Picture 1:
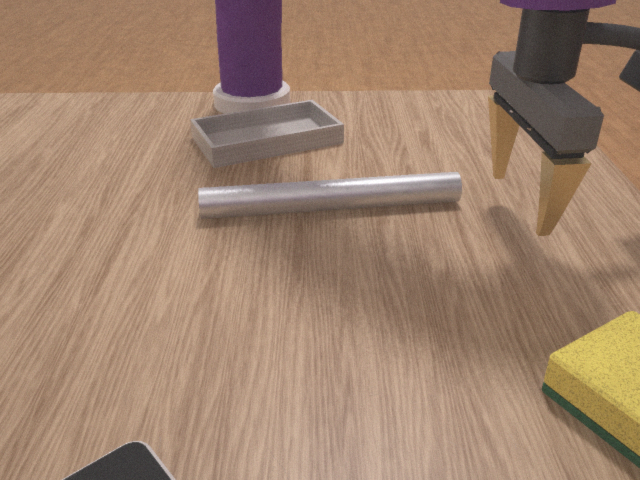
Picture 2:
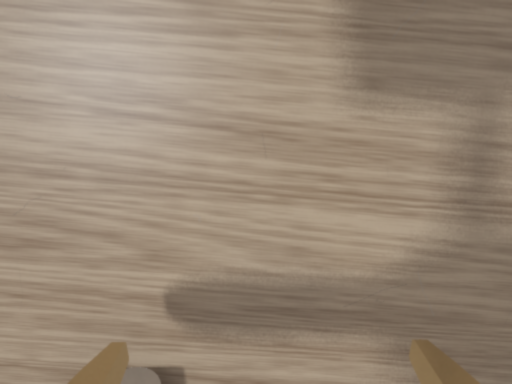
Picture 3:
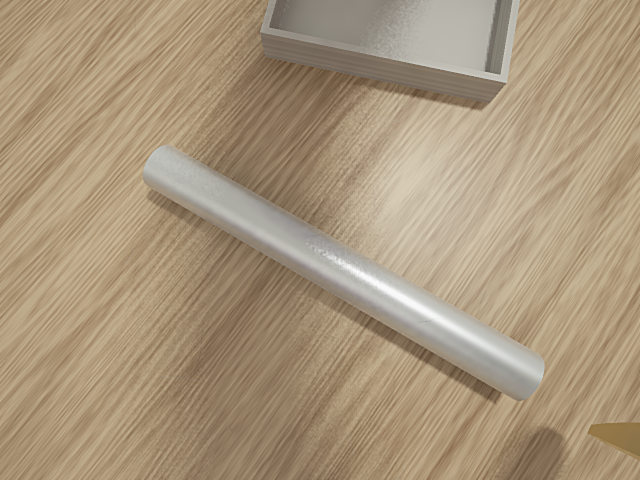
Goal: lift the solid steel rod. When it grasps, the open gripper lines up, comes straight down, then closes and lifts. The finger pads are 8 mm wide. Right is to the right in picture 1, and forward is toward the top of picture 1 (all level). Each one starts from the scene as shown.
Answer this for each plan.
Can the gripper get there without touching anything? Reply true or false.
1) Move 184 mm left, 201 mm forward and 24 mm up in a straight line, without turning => true
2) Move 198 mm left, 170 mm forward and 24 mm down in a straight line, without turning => false
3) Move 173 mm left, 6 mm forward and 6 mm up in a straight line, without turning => false
